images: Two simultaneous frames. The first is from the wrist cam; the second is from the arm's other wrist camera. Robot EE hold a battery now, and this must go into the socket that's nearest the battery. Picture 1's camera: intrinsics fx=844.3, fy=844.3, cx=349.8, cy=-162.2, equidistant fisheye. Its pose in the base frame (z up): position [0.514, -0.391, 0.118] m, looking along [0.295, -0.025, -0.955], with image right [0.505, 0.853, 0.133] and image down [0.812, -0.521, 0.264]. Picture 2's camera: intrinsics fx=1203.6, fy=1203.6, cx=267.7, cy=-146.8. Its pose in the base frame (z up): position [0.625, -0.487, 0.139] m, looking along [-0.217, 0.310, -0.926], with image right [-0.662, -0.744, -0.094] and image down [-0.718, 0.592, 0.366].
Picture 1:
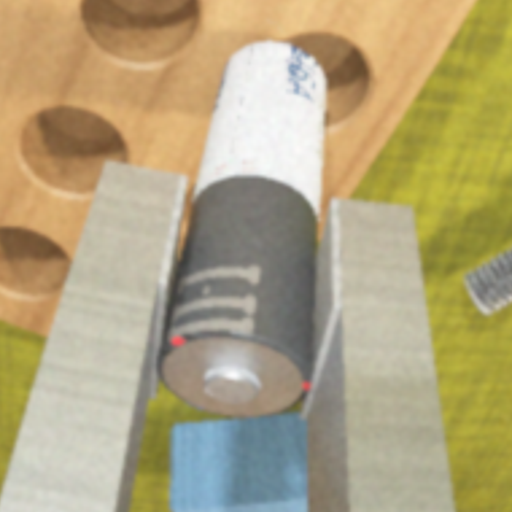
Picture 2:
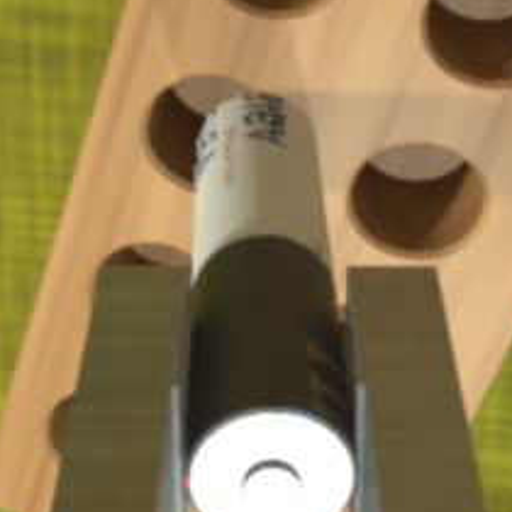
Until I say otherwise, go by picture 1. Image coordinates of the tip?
[273, 84]

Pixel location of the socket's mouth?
[313, 85]

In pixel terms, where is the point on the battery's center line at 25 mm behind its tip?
[256, 205]

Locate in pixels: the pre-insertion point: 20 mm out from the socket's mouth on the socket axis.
[329, 172]

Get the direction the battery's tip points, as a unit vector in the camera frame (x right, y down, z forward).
[0.00, -0.30, 0.95]

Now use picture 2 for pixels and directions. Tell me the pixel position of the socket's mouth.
[211, 135]

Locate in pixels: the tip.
[257, 144]

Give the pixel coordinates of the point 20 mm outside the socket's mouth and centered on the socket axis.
[185, 245]

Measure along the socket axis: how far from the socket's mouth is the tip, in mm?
1.0 mm

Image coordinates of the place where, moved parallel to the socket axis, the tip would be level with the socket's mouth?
[258, 139]

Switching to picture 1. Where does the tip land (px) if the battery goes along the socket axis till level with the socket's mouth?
[273, 80]

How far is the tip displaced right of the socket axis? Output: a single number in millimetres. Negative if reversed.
-5.5

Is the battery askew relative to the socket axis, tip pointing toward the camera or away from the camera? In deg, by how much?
Toward, 1 degree

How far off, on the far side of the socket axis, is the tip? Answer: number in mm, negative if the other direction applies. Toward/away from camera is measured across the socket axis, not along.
-1.8

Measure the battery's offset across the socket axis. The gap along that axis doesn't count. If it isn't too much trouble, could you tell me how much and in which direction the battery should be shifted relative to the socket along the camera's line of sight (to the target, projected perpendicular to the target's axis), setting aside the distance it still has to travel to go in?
1.8 mm away from the camera

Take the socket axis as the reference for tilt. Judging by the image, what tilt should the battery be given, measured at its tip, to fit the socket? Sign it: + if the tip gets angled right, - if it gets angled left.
-8°

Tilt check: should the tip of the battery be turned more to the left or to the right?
left

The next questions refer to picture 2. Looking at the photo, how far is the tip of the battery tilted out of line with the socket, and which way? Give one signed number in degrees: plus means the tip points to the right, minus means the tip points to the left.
-6°

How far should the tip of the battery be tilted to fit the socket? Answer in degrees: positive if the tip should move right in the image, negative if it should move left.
+6°

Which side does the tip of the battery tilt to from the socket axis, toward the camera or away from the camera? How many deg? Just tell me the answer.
Away, 5 degrees

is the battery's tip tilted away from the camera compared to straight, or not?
yes
